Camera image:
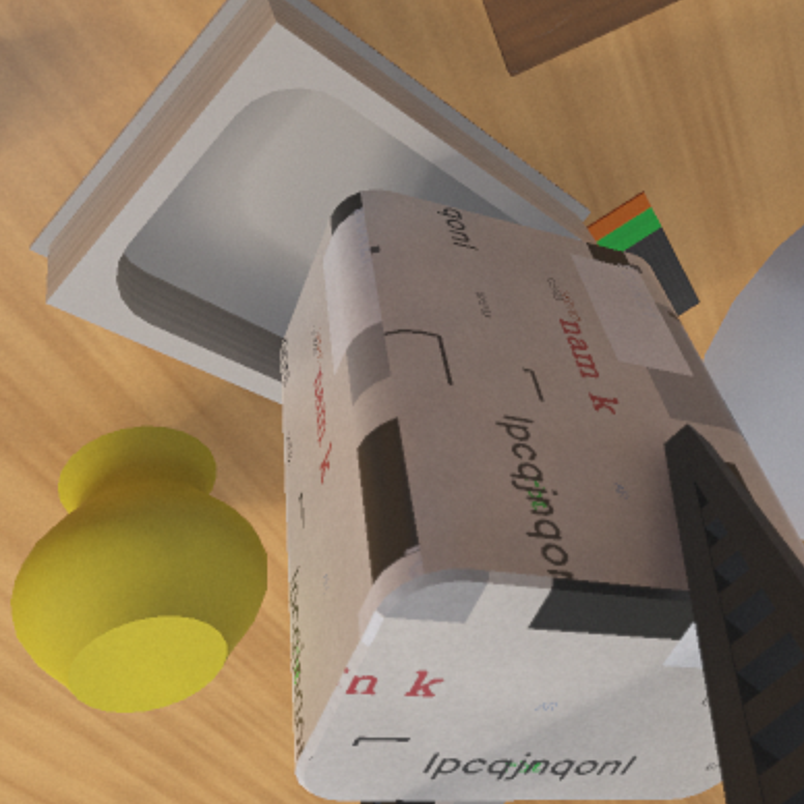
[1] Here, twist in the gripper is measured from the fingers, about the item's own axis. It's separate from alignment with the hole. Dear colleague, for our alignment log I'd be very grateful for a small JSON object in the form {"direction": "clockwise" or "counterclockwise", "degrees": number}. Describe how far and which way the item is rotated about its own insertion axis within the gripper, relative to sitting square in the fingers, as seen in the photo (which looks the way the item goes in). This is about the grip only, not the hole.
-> {"direction": "counterclockwise", "degrees": 21}

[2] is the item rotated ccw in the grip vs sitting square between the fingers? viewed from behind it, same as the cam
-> yes

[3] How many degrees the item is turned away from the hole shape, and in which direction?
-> 21° counterclockwise

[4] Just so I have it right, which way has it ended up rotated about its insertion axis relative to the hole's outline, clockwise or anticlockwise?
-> Anticlockwise

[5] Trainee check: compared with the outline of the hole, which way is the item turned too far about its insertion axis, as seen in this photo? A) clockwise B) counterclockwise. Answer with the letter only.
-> B

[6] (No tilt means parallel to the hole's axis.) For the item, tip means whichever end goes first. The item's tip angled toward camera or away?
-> away

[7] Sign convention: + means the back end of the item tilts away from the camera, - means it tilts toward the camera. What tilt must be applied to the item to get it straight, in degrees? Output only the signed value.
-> +3

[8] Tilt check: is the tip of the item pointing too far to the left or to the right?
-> right

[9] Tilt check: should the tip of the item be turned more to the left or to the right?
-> left

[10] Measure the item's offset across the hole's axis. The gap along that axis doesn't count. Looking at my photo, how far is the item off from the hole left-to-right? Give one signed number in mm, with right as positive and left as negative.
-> +15.2 mm

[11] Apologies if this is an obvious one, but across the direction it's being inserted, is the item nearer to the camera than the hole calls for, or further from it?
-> further

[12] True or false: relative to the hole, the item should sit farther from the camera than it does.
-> False
